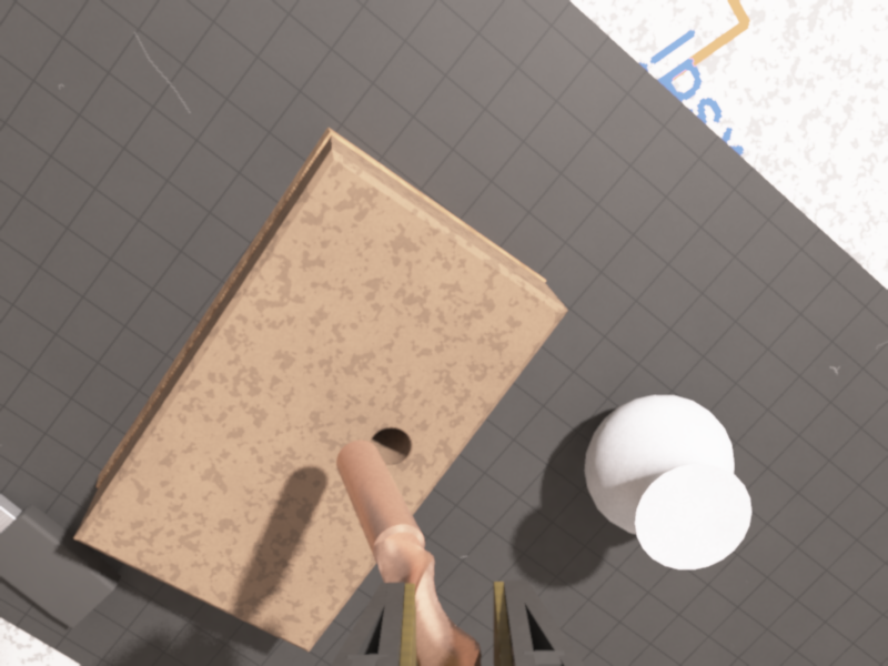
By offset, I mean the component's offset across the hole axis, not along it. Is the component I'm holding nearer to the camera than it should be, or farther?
It's nearer than it should be.

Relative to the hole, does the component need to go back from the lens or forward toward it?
Back from the lens, 8.8 mm.

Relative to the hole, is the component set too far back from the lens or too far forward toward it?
Too far forward toward the lens, 8.8 mm.

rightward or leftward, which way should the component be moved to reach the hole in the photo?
rightward

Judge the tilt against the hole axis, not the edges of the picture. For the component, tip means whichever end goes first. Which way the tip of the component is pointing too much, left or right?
It points too much to the left.
